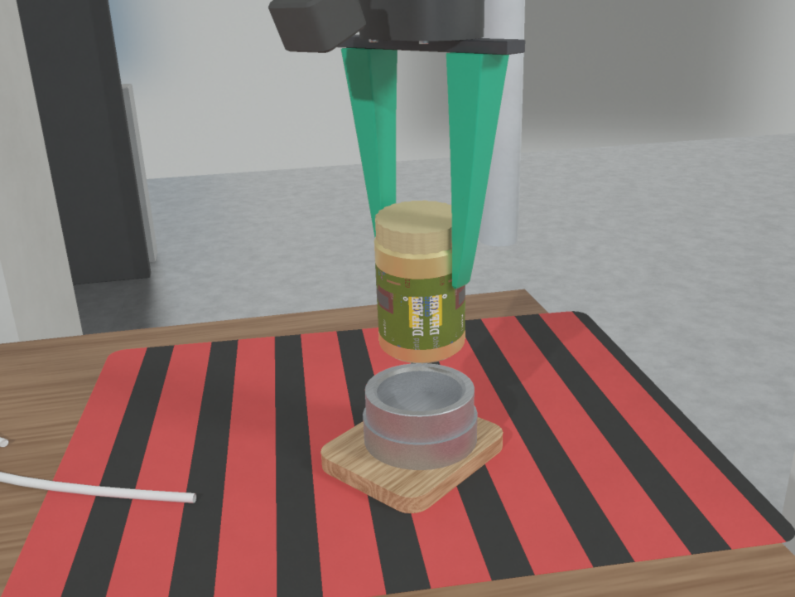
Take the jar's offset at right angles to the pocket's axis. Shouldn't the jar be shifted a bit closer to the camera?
Yes

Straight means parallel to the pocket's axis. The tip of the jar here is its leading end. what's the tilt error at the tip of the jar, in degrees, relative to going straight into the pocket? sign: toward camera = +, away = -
-6°

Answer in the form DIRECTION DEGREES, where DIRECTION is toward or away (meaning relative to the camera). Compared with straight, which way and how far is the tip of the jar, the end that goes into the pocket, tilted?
away 6

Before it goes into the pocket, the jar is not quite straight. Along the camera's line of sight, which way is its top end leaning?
Toward the camera

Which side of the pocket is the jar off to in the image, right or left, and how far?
Right, 1.9 mm

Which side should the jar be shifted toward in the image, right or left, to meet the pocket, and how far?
Left, 1.9 mm
